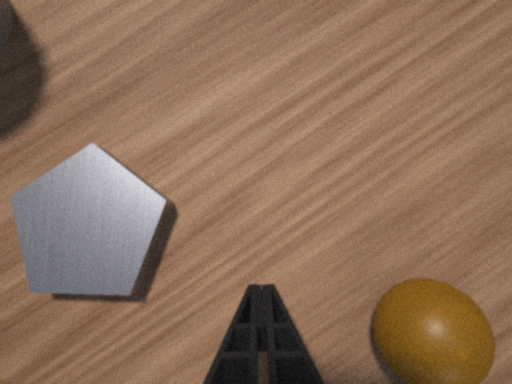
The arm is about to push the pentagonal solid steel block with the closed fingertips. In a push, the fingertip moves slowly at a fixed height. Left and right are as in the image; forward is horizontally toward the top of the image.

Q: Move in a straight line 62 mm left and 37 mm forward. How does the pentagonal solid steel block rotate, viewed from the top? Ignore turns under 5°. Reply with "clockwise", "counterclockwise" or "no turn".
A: counterclockwise

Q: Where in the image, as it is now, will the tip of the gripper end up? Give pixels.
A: (141, 223)

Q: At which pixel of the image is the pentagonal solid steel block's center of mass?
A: (93, 224)

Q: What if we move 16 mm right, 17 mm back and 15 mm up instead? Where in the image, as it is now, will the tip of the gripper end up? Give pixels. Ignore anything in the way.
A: (296, 344)
